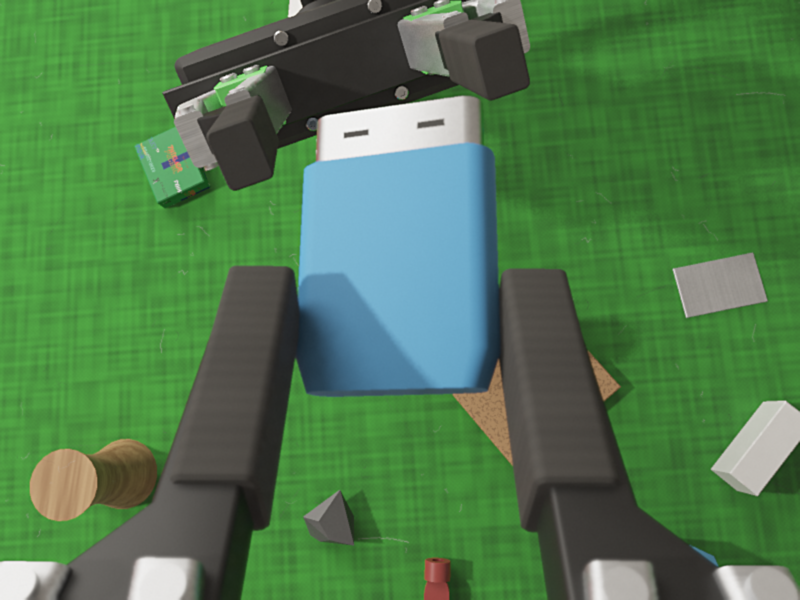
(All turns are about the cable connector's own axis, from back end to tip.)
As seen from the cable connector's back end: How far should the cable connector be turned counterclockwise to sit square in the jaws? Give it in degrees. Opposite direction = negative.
-16
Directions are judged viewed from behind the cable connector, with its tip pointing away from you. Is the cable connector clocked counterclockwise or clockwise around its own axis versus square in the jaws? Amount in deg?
Counterclockwise, 16°
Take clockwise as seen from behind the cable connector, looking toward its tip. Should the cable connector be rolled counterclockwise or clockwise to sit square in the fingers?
Clockwise
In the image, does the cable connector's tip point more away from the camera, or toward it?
Away
